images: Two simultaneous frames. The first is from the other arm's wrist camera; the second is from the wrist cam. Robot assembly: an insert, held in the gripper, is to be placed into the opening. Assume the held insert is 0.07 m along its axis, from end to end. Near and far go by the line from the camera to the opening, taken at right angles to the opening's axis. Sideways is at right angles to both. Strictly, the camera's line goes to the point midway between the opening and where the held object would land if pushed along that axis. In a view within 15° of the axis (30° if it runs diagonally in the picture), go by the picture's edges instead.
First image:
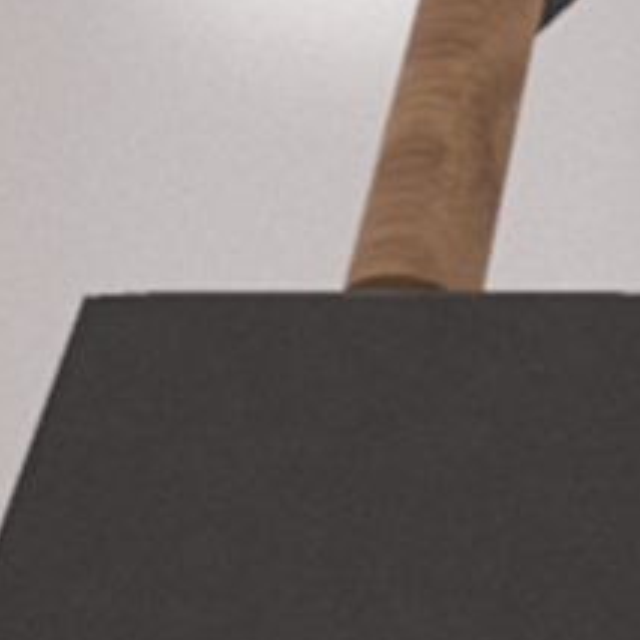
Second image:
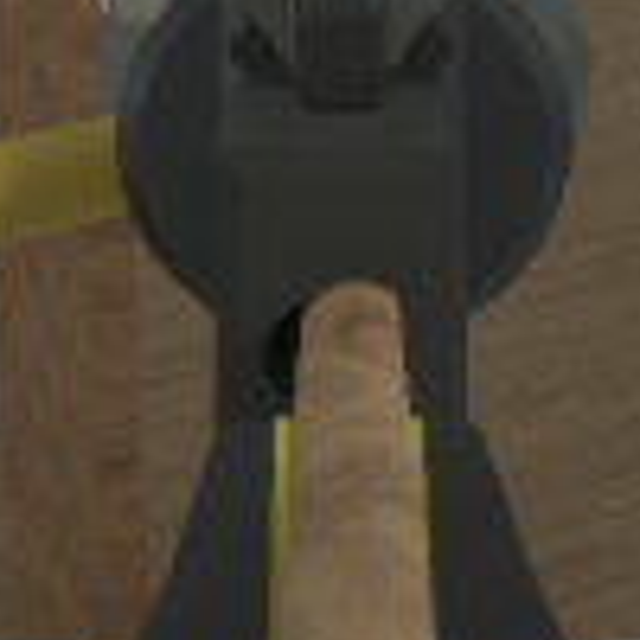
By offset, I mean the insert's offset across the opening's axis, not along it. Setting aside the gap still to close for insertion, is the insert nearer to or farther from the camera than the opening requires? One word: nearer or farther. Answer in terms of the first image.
farther

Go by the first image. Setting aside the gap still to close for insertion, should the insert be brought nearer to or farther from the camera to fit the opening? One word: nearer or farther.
nearer

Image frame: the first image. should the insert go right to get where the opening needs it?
yes

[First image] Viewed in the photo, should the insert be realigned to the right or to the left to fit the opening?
Right
